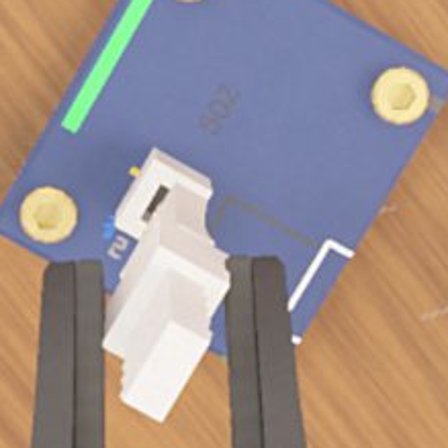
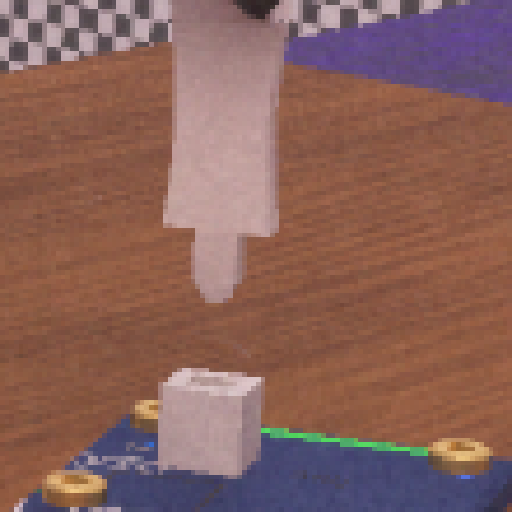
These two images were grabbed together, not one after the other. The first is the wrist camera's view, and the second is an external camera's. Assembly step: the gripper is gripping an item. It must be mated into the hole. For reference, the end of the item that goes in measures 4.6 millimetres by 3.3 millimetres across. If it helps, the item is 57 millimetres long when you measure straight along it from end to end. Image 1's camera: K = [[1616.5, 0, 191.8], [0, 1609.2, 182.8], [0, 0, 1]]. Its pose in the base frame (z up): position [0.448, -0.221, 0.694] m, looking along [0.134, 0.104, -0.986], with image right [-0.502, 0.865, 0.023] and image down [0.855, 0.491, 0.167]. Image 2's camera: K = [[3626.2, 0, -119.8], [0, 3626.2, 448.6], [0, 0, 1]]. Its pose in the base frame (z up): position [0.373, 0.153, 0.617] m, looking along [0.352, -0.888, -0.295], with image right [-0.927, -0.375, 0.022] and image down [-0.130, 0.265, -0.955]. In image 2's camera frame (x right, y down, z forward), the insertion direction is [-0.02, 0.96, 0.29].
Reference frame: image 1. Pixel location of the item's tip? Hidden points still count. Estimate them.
x=163, y=222

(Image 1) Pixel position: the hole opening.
x=163, y=208

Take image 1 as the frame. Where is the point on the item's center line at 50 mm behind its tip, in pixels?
x=165, y=344

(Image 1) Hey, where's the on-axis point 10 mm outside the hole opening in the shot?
x=164, y=225

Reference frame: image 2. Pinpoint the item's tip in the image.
x=217, y=300

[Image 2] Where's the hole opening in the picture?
x=212, y=381

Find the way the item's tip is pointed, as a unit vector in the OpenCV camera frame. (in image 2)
[-0.02, 0.96, 0.29]

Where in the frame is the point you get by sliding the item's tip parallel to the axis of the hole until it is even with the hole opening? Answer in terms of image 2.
x=212, y=381

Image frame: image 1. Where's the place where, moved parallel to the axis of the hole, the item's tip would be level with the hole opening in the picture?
x=163, y=208

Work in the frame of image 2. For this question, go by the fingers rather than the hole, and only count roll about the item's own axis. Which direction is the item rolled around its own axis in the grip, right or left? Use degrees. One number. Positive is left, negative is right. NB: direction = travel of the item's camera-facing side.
31

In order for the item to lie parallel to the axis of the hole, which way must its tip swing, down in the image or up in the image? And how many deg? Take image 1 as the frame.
0°

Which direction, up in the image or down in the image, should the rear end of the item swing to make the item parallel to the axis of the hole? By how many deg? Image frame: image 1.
0°
